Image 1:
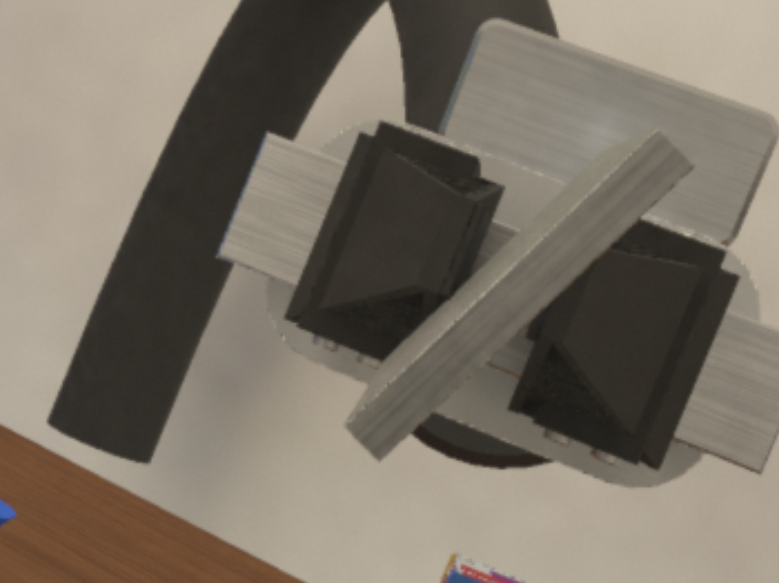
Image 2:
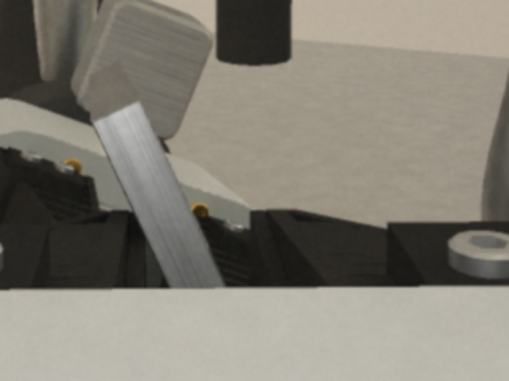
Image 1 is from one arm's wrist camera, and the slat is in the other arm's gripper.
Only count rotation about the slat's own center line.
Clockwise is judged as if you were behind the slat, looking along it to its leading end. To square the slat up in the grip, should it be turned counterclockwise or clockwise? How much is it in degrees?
24 deg clockwise
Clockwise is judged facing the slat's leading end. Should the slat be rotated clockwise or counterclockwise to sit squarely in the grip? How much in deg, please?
24 deg counterclockwise
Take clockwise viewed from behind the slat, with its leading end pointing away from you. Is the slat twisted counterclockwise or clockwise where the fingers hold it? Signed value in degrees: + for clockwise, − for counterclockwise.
-24
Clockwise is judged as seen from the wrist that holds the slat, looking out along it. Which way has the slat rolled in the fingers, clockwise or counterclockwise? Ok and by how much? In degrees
24 deg counterclockwise
